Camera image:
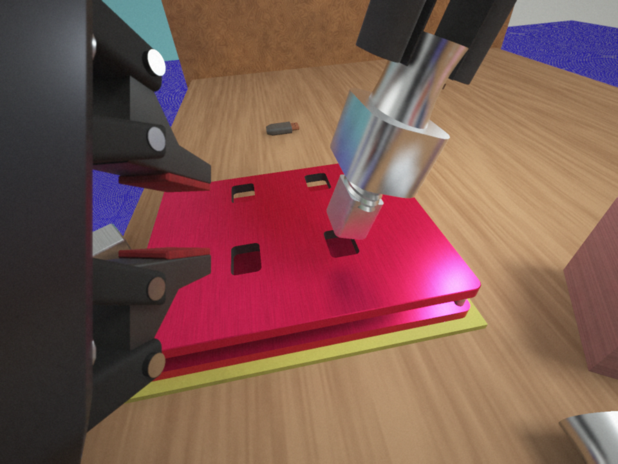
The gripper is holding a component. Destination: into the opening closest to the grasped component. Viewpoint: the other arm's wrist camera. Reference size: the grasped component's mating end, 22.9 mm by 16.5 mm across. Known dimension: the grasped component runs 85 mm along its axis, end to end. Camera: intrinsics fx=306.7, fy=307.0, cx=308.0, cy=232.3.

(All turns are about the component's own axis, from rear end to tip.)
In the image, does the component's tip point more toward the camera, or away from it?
away
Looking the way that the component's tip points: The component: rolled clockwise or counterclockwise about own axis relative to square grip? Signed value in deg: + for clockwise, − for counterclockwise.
+10.3
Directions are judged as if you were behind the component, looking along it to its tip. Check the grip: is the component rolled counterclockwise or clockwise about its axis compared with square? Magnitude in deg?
clockwise, 10.3 degrees
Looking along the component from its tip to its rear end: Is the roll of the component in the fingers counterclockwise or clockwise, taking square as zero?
counterclockwise
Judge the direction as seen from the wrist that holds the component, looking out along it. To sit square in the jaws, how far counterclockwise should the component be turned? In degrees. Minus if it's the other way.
+10.3
